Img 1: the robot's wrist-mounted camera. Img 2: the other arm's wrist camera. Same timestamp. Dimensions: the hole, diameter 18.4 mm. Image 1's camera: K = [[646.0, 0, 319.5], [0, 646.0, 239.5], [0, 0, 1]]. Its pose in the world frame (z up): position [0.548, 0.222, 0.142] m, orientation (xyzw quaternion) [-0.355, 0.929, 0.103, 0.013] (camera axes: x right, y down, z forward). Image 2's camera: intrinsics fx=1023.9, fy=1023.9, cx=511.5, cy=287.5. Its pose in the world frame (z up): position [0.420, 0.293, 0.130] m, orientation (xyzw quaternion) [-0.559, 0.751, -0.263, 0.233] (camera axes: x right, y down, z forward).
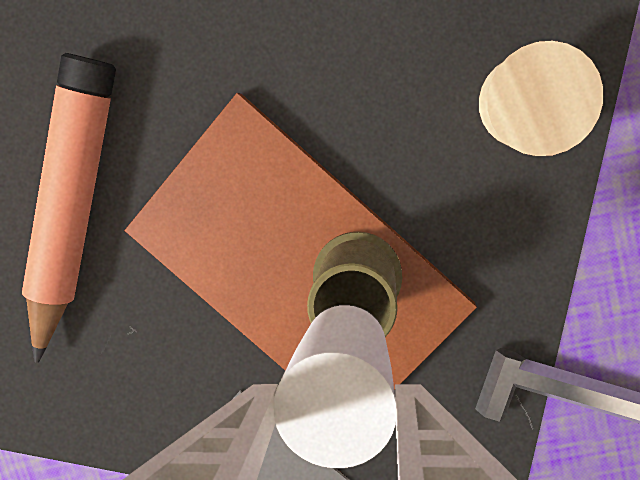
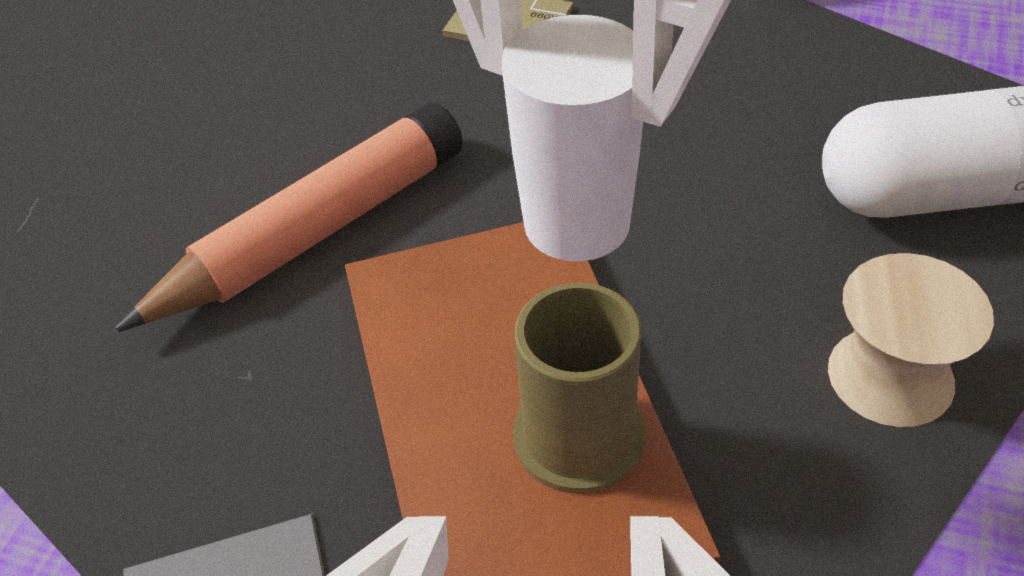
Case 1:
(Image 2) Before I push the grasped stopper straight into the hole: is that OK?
Yes. It's lined up and straight, so guide it straight in.
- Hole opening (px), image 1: (351, 308)
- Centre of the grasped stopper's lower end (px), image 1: (345, 343)
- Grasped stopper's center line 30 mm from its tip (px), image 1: (334, 410)
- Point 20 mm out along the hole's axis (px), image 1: (347, 335)
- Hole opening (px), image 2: (577, 328)
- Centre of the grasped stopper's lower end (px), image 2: (577, 222)
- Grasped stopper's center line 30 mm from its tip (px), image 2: (574, 60)
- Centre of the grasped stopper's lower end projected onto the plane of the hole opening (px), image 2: (578, 327)
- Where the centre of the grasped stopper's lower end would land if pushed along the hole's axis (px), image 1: (351, 307)
